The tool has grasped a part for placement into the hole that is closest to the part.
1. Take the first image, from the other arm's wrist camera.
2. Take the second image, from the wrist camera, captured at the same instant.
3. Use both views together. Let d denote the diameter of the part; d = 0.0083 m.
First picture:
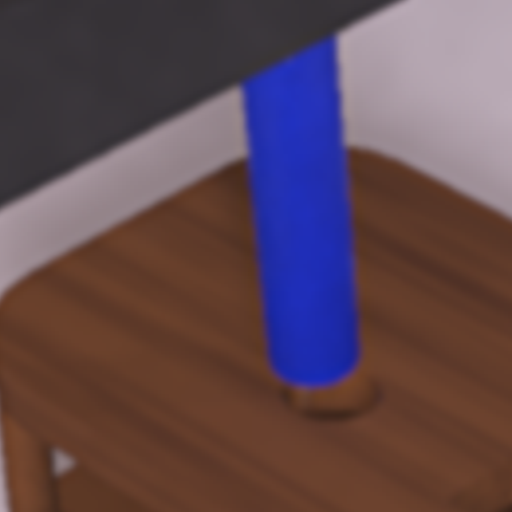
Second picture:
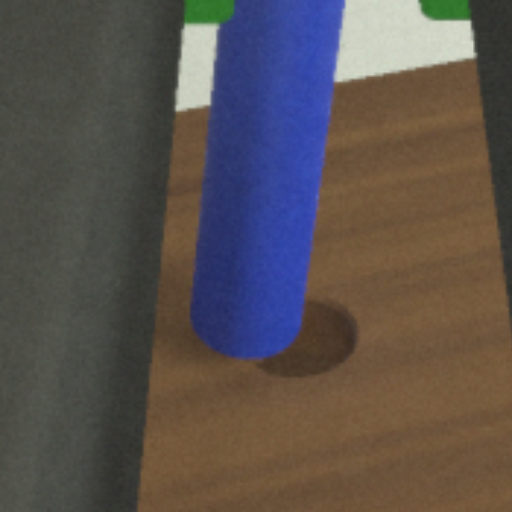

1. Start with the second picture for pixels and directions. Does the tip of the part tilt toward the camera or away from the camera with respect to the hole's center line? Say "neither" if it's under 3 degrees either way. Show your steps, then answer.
If it were straight, the part would be seen about 50° from end-on
It's seen about 44° from end-on
Its rear end leans 50 - 44 = 6° toward the camera, so its tip points away from the camera
Answer: Away
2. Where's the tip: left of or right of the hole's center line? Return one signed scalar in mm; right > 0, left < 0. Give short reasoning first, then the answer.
Tip at (244, 324), hole at (296, 333)
Gap along the axis ≈ 0.7 mm
Pushed straight in, it lands at (244, 331)
Its miss has a component of 51.9 px left
Scale that way ≈ 13.46 px/mm
Offset = 51.9 / 13.46 = 3.9 mm
Answer: -3.9
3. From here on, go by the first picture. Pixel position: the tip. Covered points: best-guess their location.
(315, 361)
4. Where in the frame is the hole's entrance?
(332, 390)
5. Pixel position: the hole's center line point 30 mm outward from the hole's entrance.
(325, 100)
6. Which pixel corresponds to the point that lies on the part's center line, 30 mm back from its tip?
(292, 105)
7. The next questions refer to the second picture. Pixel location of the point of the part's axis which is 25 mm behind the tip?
(276, 55)
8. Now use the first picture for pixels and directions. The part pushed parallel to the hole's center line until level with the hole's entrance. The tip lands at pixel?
(315, 367)
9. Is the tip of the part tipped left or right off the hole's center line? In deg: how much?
Right, 2 degrees
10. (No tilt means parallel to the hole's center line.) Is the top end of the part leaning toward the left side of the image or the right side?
Left side
